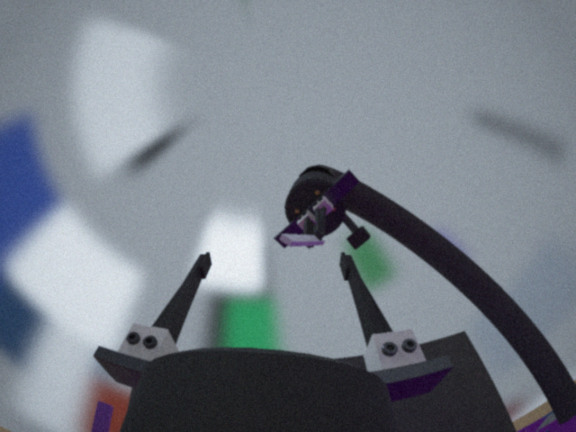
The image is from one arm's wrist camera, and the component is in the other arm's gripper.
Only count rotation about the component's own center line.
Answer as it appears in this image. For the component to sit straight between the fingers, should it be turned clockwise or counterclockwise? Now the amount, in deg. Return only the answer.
Clockwise, 22°
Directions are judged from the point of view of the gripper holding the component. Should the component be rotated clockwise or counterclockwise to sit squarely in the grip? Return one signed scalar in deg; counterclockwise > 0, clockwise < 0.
22
